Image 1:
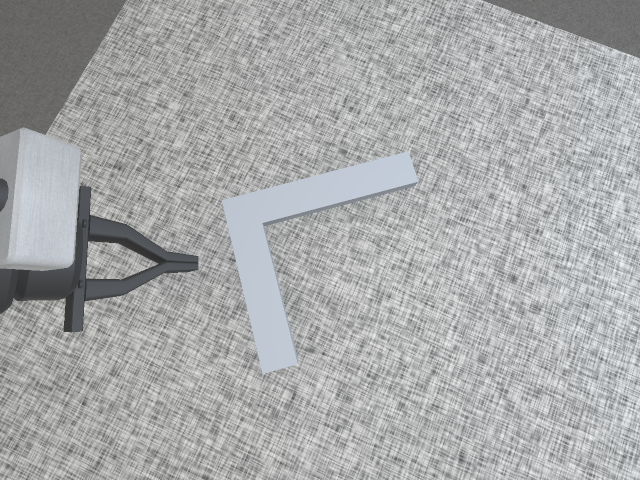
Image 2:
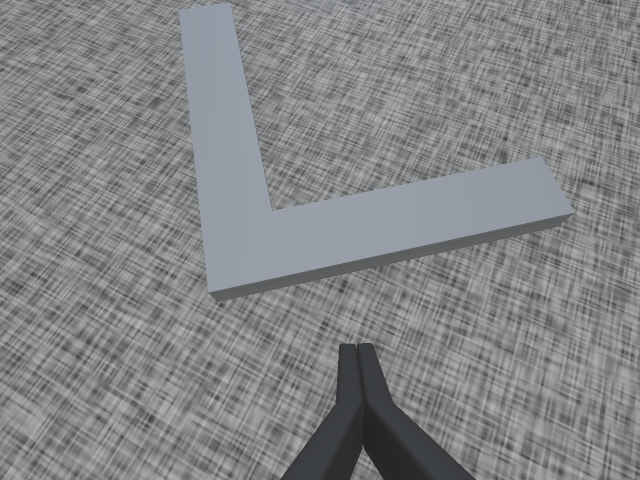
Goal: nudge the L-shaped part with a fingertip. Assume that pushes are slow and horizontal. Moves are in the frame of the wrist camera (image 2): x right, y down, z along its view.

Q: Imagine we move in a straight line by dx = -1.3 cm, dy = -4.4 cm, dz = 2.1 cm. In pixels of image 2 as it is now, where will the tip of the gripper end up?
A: (313, 222)

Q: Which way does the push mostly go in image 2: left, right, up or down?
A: up

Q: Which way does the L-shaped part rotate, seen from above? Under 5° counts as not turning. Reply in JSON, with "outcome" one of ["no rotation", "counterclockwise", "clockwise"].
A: {"outcome": "no rotation"}

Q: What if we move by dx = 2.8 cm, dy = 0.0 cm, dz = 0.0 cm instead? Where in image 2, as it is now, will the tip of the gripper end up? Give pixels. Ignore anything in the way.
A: (448, 365)

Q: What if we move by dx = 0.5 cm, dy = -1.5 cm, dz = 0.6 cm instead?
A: (370, 311)
